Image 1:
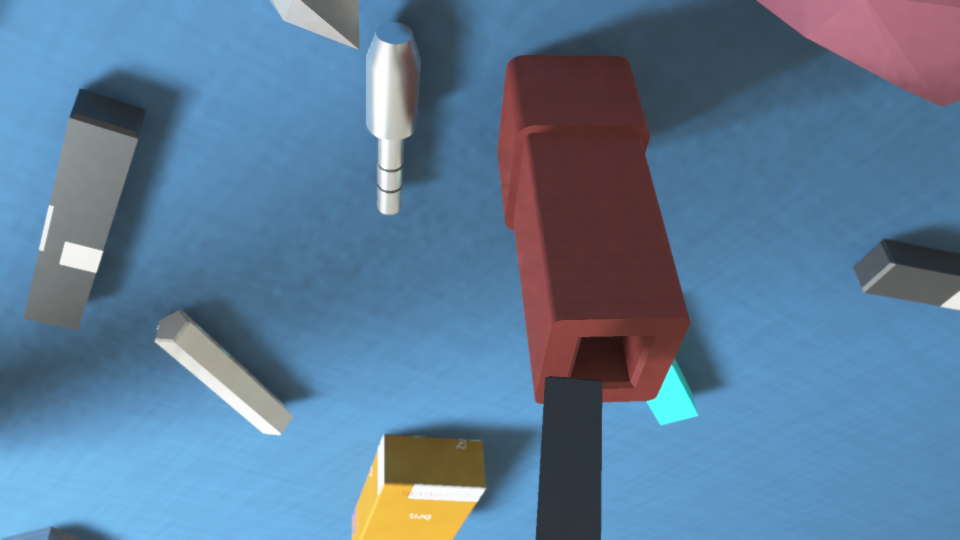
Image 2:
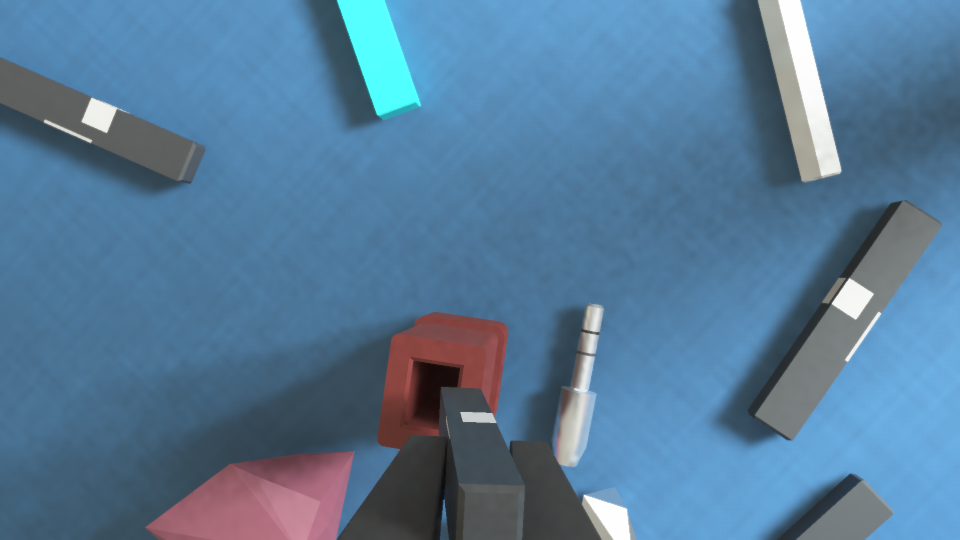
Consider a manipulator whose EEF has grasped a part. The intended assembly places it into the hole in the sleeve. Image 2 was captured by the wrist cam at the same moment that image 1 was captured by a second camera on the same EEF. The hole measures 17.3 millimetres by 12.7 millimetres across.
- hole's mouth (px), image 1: (608, 363)
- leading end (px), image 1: (571, 396)
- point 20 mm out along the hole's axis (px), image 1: (625, 458)
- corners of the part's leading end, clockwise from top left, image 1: (550, 376), (596, 379), (591, 414), (548, 411)
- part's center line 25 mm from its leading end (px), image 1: (566, 526)
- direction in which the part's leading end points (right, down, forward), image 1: [0.10, -0.77, 0.63]
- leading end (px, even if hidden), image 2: (459, 415)
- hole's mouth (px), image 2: (431, 396)
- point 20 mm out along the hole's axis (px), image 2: (419, 409)
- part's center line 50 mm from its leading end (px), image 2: (472, 468)
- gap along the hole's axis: 8 mm
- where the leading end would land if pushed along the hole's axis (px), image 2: (462, 410)
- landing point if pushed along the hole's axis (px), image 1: (565, 358)
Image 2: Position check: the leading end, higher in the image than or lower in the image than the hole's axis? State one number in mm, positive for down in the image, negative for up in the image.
3
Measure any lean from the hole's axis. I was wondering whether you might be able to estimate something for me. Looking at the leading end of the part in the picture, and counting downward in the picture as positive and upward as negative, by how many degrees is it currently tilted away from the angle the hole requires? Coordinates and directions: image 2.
-2°
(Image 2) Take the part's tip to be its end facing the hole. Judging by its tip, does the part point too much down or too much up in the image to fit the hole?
up
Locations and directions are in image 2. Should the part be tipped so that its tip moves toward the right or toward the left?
Its tip should move toward the right.
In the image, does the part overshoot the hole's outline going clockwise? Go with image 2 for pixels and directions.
No.
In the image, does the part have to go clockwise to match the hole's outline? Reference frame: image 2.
Yes.
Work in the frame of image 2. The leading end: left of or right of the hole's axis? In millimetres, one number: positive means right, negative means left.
8
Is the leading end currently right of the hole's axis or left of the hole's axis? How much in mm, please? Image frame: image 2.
right, 8 mm
